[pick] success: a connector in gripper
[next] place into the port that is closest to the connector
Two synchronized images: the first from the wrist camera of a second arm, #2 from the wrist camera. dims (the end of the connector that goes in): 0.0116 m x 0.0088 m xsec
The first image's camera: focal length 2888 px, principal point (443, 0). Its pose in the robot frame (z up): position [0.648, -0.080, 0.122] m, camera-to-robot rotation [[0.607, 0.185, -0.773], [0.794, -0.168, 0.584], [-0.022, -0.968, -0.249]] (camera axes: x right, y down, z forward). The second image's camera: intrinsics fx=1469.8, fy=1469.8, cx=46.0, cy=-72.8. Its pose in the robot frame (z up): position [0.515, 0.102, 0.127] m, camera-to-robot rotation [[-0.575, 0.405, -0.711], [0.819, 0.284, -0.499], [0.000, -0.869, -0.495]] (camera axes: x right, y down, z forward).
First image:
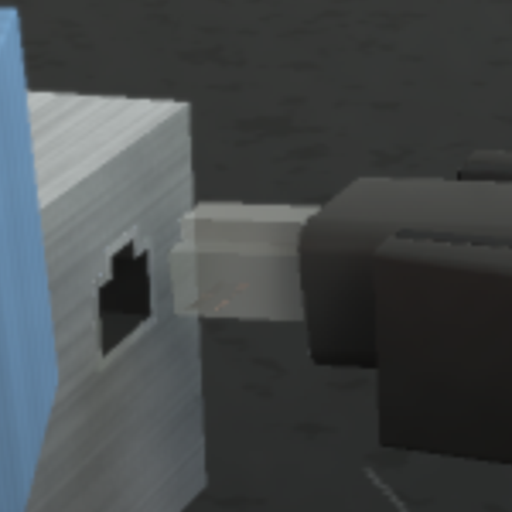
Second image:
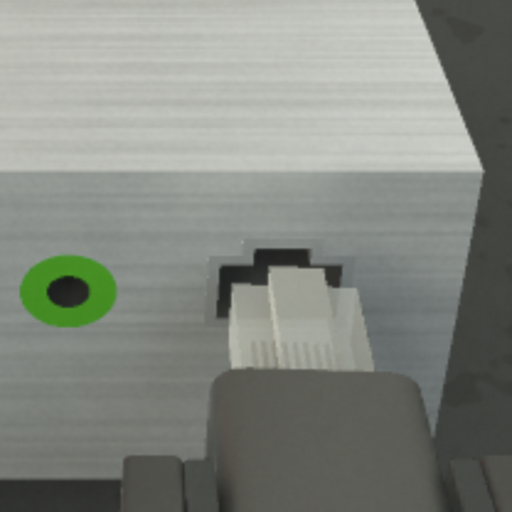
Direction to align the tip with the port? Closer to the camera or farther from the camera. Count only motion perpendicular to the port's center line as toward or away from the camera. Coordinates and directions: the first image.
farther

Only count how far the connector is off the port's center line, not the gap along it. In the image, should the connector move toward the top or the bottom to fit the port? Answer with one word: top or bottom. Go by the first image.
bottom

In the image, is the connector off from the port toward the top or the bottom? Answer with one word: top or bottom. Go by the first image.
top

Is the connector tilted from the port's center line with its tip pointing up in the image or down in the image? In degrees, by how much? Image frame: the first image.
down, 2.2 degrees

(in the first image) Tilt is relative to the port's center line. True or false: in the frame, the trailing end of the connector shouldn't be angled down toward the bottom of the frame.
False

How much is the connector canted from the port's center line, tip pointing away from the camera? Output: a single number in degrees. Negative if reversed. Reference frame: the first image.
3.7

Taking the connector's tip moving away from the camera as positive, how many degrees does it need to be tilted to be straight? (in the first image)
-3.7°
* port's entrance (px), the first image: (124, 302)
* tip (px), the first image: (194, 263)
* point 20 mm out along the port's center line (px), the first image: (312, 320)
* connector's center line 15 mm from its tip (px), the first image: (335, 269)
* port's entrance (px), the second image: (278, 291)
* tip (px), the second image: (291, 311)
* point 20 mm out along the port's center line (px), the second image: (309, 450)
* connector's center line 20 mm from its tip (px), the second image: (316, 475)
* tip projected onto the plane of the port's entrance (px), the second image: (280, 254)
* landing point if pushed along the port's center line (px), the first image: (121, 256)
